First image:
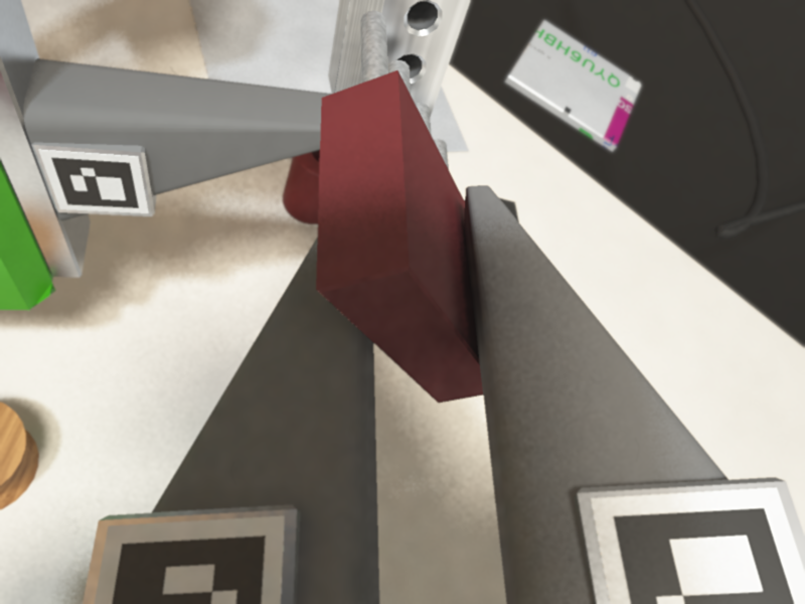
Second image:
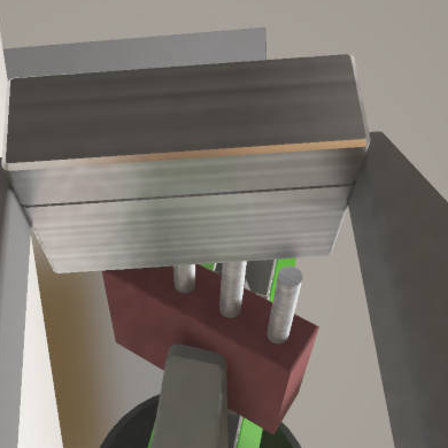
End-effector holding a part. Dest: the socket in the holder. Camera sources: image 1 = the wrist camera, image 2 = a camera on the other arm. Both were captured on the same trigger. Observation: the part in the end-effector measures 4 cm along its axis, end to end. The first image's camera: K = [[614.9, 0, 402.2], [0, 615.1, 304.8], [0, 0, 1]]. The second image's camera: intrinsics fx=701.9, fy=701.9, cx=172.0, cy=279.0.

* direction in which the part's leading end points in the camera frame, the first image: [-0.04, -0.87, 0.48]
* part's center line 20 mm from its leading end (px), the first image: [416, 203]
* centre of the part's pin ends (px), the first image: [408, 91]
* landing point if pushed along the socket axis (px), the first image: [404, 77]
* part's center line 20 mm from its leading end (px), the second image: [206, 311]
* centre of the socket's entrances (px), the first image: [402, 92]
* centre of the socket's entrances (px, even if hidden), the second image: [189, 225]

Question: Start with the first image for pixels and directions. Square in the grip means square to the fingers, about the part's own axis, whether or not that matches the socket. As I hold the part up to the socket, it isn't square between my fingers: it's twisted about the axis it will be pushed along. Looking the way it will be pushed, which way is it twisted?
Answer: Counterclockwise

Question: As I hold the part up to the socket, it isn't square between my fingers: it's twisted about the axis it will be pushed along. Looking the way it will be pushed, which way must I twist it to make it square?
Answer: Clockwise

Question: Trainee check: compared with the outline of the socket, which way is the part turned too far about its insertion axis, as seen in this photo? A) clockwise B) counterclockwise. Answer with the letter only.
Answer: B
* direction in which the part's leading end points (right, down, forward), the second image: [-0.02, -0.54, -0.84]
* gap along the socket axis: 2.8 mm
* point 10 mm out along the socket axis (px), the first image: [416, 142]
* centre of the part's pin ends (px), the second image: [209, 235]
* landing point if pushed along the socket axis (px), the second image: [209, 225]
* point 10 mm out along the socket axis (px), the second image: [191, 259]

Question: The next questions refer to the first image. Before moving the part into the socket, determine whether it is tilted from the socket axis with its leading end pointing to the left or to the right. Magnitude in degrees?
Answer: 9 deg right

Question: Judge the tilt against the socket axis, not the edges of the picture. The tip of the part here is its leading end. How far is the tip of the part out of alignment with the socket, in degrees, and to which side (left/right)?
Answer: 9 degrees, right

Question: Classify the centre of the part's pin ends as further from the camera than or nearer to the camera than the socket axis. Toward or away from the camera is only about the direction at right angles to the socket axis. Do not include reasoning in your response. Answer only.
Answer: nearer

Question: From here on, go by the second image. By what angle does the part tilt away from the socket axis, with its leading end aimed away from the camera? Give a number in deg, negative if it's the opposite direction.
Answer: 9

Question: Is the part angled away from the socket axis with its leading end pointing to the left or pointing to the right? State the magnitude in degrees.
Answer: 2 deg right
